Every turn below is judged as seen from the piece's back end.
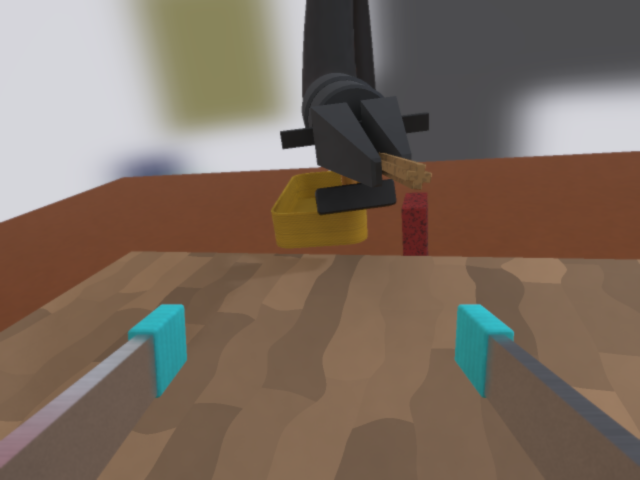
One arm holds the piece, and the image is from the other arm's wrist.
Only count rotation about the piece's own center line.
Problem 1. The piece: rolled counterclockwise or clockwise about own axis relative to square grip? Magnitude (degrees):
Counterclockwise, 13°
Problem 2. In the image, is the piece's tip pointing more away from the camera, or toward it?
Toward
